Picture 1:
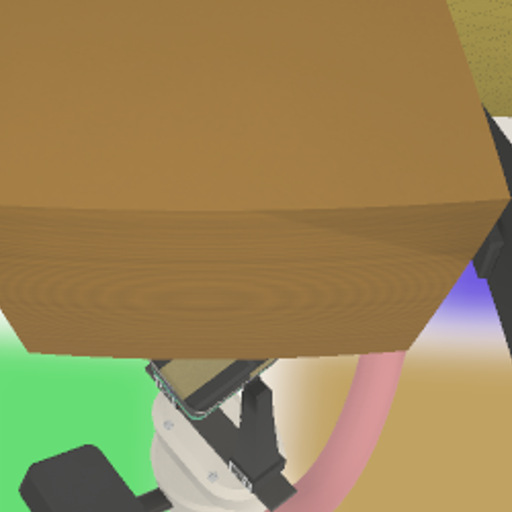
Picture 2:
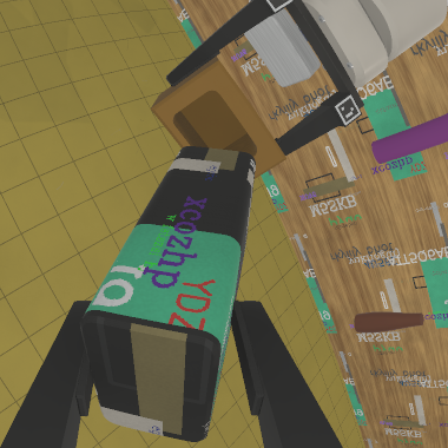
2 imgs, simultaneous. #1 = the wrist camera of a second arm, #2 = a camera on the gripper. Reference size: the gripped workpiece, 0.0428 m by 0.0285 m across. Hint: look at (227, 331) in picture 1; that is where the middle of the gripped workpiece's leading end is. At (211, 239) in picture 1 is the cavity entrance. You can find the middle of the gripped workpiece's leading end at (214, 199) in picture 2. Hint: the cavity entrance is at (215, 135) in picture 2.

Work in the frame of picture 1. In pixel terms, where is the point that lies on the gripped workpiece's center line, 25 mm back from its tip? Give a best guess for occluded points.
(223, 343)

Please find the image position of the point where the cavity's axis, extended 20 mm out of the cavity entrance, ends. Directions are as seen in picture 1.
(211, 283)

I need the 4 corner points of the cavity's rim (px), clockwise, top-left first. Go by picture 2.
(169, 118), (214, 86), (260, 152), (216, 180)

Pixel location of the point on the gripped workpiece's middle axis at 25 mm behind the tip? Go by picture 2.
(202, 235)

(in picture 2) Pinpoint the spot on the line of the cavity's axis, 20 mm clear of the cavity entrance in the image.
(217, 145)

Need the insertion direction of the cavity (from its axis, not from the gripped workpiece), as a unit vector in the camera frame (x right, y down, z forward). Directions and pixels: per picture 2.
[0.08, -0.53, 0.84]

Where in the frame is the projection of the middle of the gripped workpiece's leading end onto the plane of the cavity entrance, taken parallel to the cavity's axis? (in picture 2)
(210, 149)

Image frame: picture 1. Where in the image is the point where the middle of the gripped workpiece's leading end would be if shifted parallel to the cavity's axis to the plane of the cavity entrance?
(237, 208)

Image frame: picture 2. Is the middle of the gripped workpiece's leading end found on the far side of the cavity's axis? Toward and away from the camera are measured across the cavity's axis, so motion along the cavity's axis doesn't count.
Yes

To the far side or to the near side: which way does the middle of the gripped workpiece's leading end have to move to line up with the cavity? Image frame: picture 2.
Near side

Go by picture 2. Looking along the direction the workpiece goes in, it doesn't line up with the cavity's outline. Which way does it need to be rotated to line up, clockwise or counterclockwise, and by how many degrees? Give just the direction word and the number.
counterclockwise 38.3

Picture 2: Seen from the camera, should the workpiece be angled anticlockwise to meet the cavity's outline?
Yes

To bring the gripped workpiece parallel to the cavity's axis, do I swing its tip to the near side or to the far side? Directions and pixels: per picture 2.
Far side

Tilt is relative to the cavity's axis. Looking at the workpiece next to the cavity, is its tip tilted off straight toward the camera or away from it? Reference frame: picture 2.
Its tip is tilted off toward the camera.

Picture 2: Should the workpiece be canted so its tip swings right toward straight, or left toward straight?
Left
